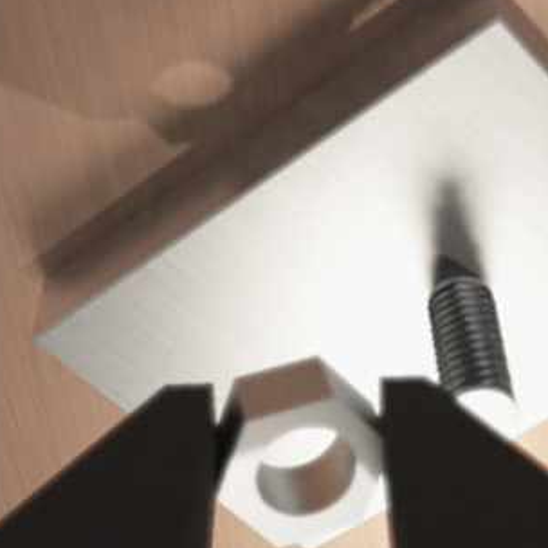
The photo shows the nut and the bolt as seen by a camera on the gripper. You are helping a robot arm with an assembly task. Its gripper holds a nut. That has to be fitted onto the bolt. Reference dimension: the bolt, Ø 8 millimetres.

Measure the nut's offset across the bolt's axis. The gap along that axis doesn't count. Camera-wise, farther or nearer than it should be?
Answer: Nearer

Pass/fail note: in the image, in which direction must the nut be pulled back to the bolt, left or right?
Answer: Right

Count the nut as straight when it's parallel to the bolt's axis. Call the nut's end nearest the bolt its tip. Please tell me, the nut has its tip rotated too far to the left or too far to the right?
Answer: Too far to the left.

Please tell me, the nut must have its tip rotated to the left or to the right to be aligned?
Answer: To the right.

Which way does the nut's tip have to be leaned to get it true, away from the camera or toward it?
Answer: Toward

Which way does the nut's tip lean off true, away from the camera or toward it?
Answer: Away
